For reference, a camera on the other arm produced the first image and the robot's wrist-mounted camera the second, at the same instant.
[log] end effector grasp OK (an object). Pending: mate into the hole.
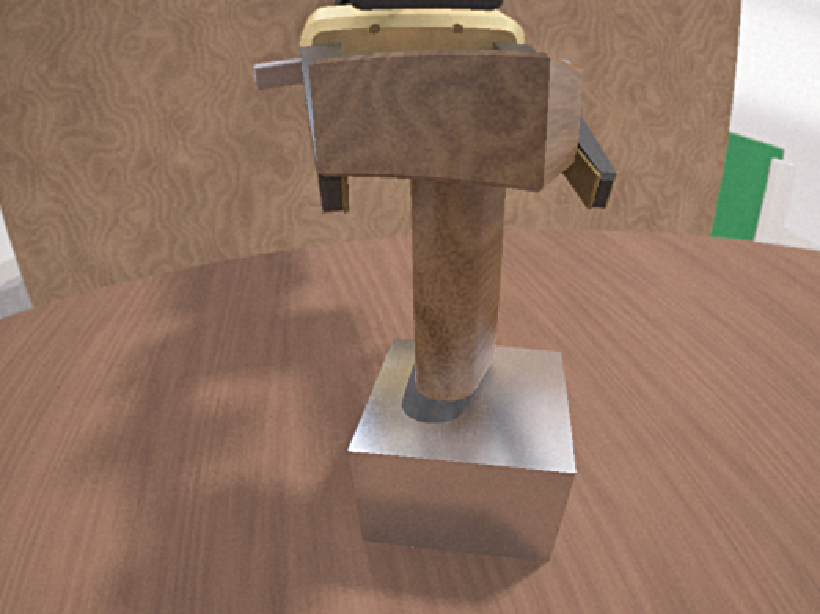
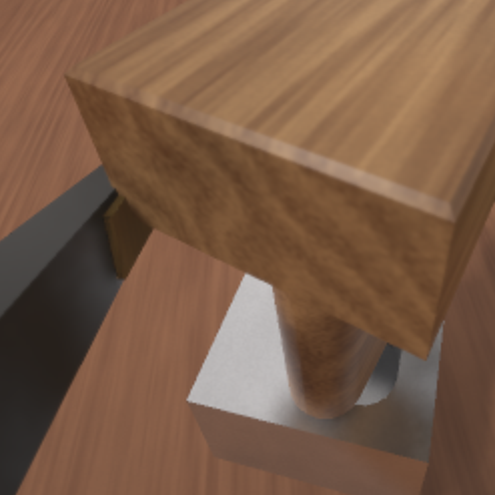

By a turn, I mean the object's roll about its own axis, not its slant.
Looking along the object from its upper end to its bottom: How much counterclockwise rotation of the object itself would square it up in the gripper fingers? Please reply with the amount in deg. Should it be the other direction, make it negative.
31
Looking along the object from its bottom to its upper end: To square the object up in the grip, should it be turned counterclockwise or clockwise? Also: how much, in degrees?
clockwise, 31 degrees
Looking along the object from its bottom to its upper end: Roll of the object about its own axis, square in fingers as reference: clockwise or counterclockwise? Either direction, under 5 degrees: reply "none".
counterclockwise
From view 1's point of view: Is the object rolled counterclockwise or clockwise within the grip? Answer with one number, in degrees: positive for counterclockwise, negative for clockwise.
-31
